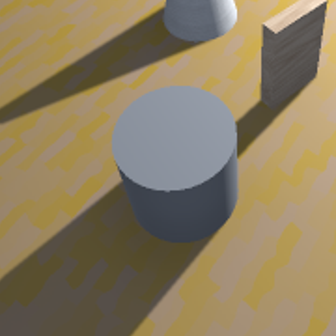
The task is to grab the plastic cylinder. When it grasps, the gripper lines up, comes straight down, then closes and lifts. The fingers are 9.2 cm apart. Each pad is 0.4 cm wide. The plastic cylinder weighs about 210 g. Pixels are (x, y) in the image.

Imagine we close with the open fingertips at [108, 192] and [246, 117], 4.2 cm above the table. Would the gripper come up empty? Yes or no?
No
